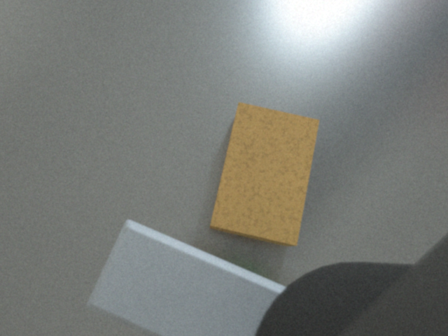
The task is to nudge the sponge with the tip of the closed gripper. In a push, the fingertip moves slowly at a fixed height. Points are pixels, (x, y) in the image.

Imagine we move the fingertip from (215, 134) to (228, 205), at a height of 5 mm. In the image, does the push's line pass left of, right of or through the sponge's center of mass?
Left of it

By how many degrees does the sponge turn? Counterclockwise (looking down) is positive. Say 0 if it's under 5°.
12
